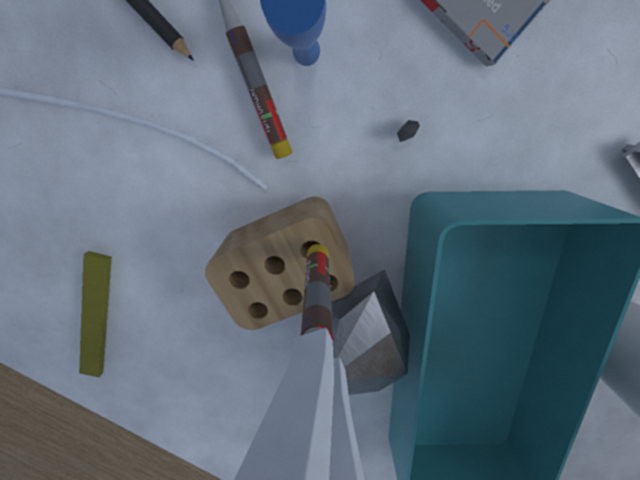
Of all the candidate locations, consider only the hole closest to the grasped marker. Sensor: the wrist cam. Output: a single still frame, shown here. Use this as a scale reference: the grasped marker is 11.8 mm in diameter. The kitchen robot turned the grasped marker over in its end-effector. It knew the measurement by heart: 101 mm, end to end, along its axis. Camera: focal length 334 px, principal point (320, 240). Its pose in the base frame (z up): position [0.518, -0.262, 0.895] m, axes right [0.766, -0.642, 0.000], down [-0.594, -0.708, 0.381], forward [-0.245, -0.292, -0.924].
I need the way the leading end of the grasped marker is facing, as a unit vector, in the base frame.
[0.00, 0.00, -1.00]
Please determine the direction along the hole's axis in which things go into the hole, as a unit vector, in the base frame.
[0.00, 0.00, -1.00]
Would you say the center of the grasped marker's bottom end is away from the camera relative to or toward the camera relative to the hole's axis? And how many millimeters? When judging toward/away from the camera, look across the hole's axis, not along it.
Toward, 1.5 mm
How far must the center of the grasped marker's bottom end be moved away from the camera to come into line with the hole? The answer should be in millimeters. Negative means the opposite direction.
1.5
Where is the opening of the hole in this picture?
(311, 250)
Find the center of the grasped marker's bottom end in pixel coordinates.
(317, 253)
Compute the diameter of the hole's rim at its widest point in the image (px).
21 px
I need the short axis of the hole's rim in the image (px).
19 px
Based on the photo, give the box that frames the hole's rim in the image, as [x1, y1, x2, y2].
[300, 240, 322, 260]
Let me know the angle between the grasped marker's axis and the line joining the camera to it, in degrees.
25°
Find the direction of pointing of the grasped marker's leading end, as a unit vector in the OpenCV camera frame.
[0.00, -0.38, 0.92]
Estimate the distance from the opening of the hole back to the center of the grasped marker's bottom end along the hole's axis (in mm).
6.7 mm
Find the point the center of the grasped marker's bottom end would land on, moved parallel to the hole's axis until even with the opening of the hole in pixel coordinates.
(317, 248)
